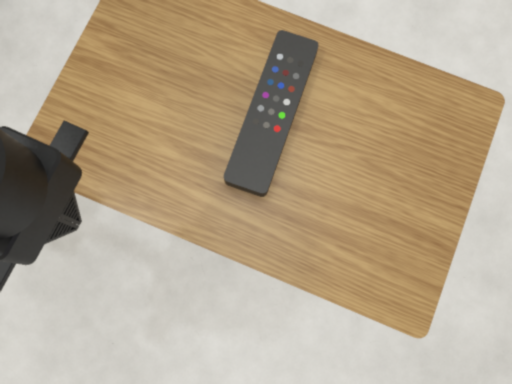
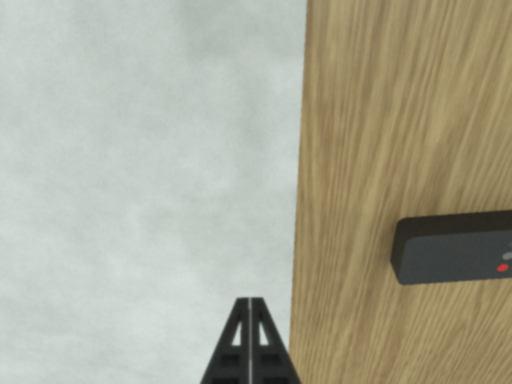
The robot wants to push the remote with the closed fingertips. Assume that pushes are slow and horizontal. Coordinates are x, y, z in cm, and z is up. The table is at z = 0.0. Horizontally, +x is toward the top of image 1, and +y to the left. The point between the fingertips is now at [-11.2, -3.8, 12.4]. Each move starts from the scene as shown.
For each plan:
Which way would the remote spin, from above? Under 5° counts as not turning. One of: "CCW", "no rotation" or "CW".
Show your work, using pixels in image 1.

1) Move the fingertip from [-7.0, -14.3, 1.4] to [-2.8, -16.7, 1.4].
Center of mass: [272, 111]
Path: [218, 200] to [241, 162]
The line of the push goes through the center of mass.
That leaves almost no lever to turn it.
Answer: no rotation

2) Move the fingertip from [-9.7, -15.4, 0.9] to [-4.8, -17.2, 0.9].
Center of mass: [272, 111]
Path: [228, 227] to [245, 181]
The line of the push goes through the center of mass.
That leaves almost no lever to turn it.
Answer: no rotation
